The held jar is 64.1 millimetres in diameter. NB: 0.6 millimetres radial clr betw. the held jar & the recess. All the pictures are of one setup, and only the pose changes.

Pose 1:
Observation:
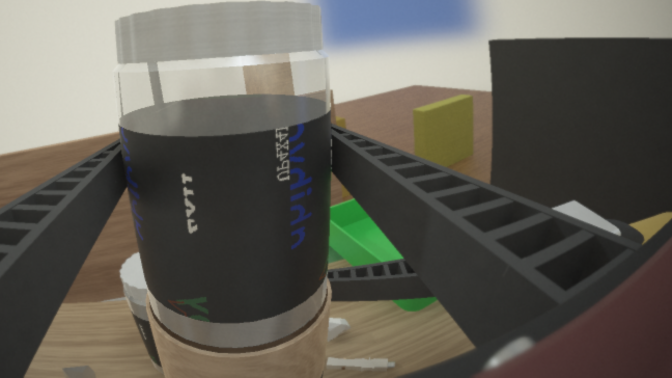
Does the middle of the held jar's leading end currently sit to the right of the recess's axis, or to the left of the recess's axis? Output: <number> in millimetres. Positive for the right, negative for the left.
0
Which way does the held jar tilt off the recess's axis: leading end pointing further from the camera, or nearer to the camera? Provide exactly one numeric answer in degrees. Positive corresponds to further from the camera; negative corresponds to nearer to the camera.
0.0
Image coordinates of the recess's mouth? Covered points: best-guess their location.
[237, 289]

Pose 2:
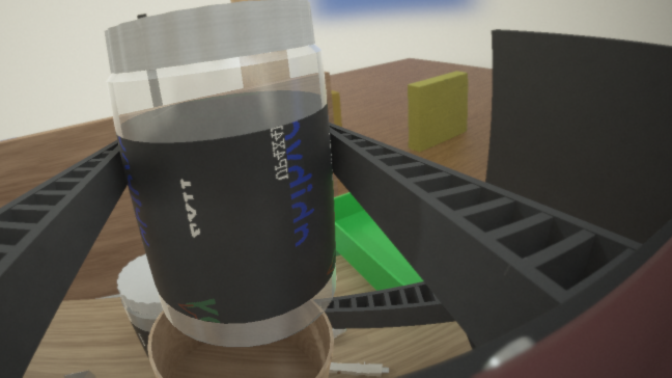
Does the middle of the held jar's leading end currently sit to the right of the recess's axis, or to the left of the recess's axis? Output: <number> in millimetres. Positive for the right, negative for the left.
4
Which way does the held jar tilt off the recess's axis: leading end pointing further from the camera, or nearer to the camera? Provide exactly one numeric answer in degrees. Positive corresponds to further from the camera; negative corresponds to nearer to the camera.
-4.3
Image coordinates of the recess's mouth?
[240, 335]

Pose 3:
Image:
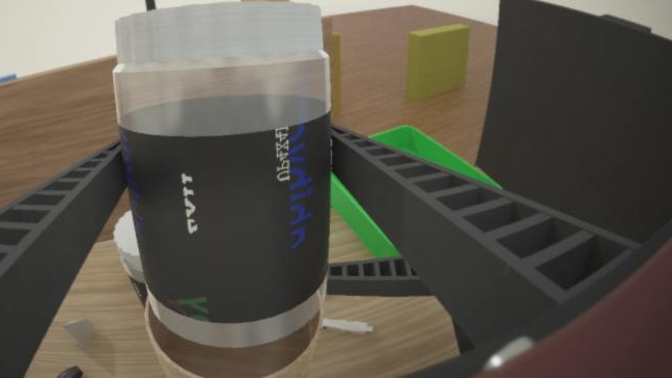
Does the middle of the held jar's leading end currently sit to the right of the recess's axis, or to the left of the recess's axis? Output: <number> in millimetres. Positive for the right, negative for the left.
2
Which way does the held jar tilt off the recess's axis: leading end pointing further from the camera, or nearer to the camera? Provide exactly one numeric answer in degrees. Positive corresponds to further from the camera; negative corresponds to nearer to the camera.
-15.4
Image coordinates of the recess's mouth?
[233, 305]

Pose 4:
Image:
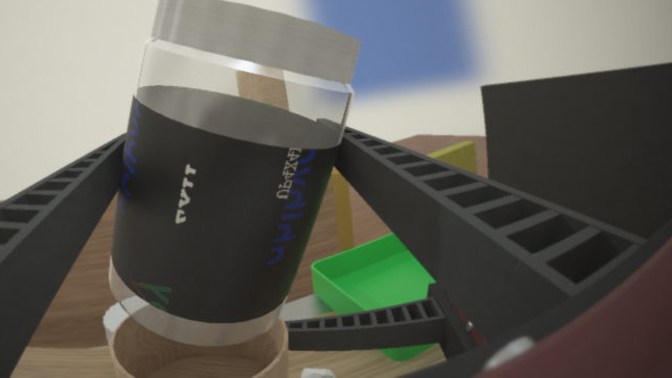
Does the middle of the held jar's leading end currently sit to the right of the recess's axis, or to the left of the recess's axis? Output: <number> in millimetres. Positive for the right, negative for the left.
2
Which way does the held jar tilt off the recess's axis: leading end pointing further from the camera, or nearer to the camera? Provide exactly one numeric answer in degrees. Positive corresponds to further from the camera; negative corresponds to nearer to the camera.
11.9
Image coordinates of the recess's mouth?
[198, 334]

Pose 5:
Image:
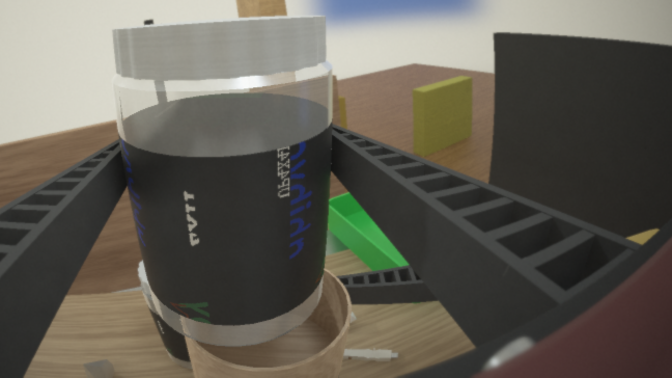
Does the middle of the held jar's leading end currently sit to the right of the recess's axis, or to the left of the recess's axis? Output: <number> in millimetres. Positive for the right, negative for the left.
-11
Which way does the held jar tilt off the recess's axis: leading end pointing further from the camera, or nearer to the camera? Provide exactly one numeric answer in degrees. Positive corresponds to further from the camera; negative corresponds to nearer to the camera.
0.9
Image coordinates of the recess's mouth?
[265, 303]
